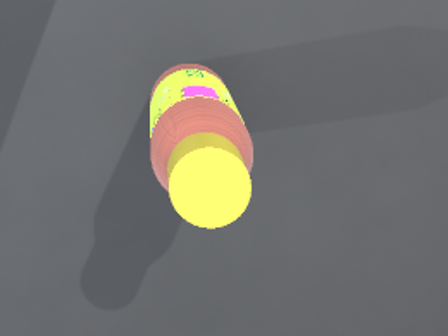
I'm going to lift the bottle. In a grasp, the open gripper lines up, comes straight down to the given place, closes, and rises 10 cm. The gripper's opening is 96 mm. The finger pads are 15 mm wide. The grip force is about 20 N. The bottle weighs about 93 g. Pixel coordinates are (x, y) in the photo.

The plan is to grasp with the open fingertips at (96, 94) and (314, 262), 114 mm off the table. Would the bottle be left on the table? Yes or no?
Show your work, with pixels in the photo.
Way in: clear.
The fingers overlap it by 6 mm from their tips.
Width at the pads: 27 mm
Once gripped, the pads press on it head-on.
Weight: about 93 g
Center of mass: (196, 132), 0 mm horizontally from the middle of where it's gripped
The pads can hold that.
Answer: No
